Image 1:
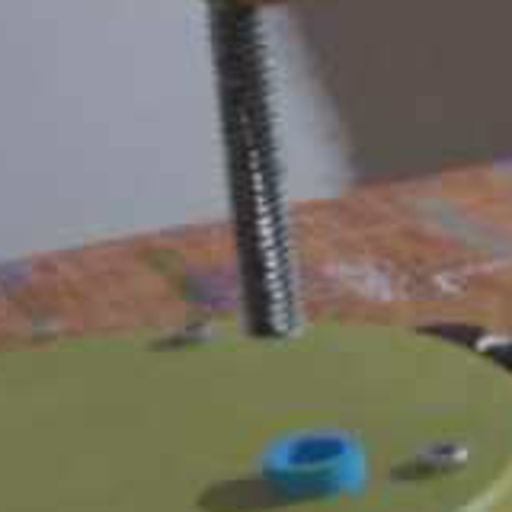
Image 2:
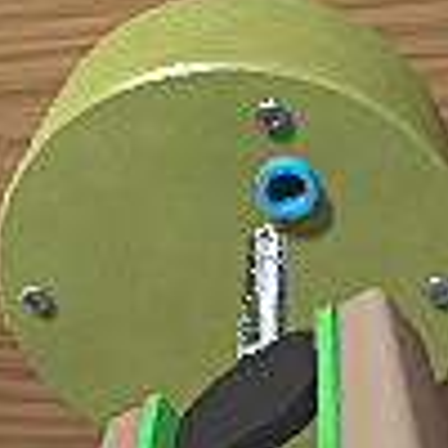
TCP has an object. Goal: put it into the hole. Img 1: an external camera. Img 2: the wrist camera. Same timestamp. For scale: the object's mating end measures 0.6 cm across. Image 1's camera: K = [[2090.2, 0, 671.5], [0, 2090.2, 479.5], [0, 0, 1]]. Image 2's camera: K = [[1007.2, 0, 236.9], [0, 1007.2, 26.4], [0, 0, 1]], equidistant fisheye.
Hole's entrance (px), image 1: (310, 451)
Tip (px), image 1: (273, 332)
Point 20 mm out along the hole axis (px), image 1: (280, 253)
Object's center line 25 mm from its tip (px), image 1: (244, 72)
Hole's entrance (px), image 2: (286, 191)
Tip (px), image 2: (268, 242)
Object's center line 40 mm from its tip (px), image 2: (255, 408)
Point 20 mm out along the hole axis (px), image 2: (284, 259)
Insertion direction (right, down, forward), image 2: [0.06, -0.33, 0.94]
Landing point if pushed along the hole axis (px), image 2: (270, 205)
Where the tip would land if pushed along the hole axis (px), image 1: (291, 442)

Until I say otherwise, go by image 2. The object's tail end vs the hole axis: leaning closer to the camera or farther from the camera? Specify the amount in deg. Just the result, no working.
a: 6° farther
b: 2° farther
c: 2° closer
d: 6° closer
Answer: c

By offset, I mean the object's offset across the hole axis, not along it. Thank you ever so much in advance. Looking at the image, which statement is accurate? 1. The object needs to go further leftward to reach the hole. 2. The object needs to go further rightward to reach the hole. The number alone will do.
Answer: 2

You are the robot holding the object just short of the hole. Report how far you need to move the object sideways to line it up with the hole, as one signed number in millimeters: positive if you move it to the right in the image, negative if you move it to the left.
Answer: +2.4 mm

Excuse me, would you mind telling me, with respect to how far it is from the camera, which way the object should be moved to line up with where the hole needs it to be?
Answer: Nearer the camera
